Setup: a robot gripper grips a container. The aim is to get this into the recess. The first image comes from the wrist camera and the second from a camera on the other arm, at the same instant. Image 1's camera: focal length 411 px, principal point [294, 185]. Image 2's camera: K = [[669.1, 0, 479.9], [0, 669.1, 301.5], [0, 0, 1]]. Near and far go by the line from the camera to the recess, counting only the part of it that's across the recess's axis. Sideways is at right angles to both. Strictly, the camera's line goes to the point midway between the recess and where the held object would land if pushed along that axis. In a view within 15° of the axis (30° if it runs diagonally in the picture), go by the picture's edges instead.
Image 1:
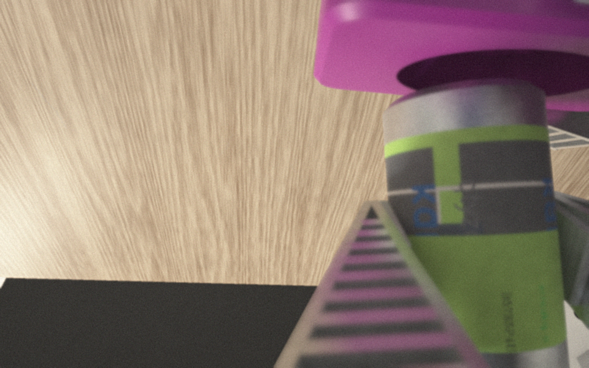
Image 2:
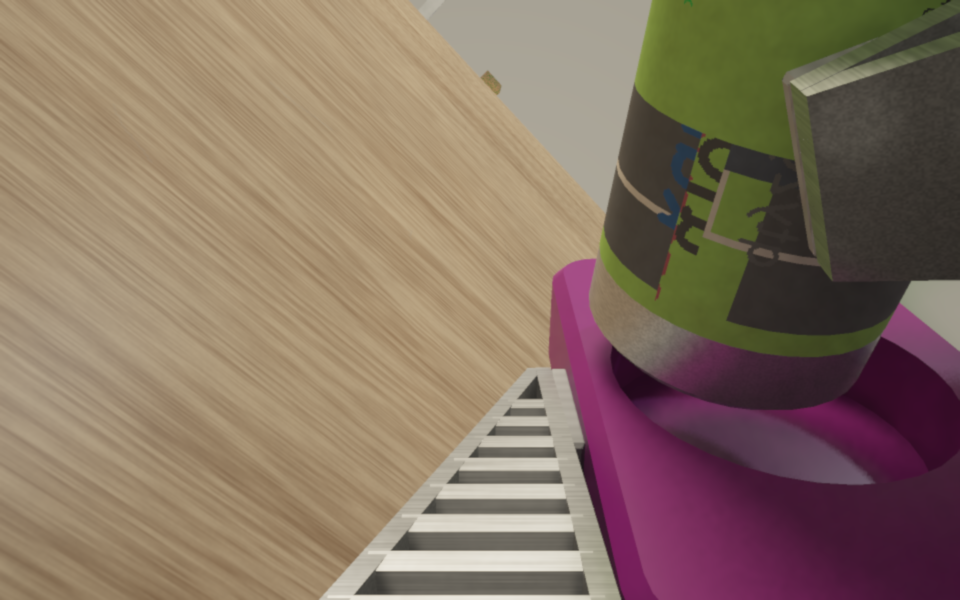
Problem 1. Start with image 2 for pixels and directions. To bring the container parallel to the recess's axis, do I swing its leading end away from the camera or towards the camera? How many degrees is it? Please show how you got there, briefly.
If it were straight, the container would be seen about 63° from end-on
It's seen about 57° from end-on
Its back end leans 63 - 57 = 6° towards the camera, so its leading end points away from the camera
=> towards, 6 degrees
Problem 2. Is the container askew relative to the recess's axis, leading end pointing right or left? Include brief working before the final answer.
Leading end at [715, 328]
30 mm back along its center line: [795, 107]
If it were straight, that would be at [758, 96]
The difference has a component of 40.1 px right
At about 9.77 px/mm, that's 40.1 / 9.77 = 4.1 mm
Its back end leans asin(4.1 / 30) = 8° that way, so its leading end points left
=> left
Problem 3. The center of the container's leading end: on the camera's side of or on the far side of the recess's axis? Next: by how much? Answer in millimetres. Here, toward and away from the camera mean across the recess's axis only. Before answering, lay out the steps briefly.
Image 2: leading end at [715, 328], recess at [774, 372]
Image 1: leading end at [457, 99], recess at [494, 79]
Let g be the gap along the axis, d the offset away from image 2's camera, and s the offset to the right in image 2
s ≈ -8.1 mm
In image 2 it looks 3.8 mm out along the axis: 0.87 g + 0.5 d + 0.02 s = 3.8
In image 1 it looks 4.4 mm out along the axis: 0.97 g - 0.18 d - 0.16 s = 4.4
Solving: g = 3.5 mm, d = 1.8 mm
=> far side, 1.8 mm
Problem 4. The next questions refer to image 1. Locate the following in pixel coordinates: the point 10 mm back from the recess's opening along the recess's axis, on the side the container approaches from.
[489, 125]
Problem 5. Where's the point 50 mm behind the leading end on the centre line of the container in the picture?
[474, 317]
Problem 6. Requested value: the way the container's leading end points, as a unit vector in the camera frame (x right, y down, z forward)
[-0.05, -1.00, 0.06]
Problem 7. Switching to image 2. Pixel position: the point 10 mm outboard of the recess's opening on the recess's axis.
[790, 302]
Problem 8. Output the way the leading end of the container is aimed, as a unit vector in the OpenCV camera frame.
[-0.08, 0.81, 0.58]
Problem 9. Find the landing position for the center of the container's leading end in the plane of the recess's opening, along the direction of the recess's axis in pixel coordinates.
[711, 351]
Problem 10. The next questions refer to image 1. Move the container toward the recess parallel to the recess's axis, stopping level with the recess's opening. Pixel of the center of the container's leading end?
[459, 84]
